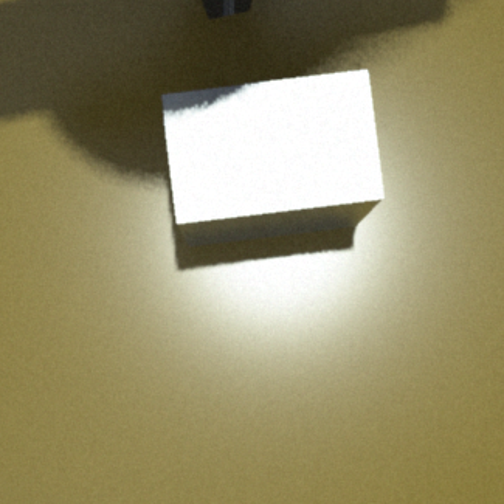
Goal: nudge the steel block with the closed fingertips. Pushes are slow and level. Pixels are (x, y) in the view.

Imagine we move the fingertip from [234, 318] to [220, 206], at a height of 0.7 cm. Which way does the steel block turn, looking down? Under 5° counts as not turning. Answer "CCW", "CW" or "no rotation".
CW

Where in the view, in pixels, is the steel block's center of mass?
[269, 167]

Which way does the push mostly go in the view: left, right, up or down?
up
